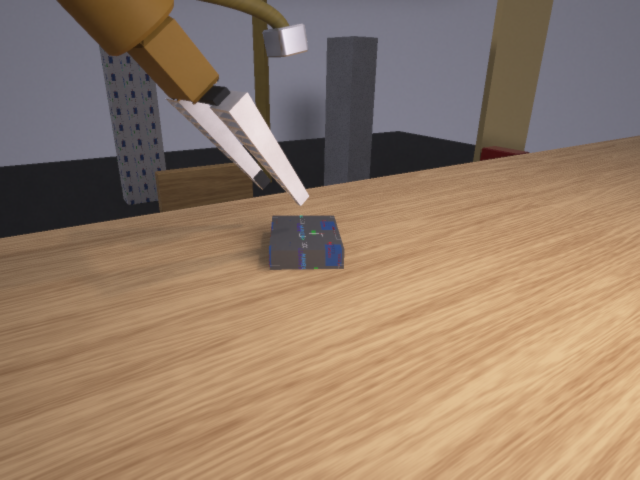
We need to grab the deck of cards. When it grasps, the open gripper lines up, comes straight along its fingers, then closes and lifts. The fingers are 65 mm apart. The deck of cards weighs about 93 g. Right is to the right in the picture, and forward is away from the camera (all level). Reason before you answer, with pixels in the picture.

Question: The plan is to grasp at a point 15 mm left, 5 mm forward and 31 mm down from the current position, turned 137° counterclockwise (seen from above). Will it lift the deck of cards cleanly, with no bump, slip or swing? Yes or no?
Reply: Open fingertips: (263, 230) and (275, 209)
Their height above the table: 17 mm
Way in: a finger hits the deck of cards at (272, 229).
Answer: No
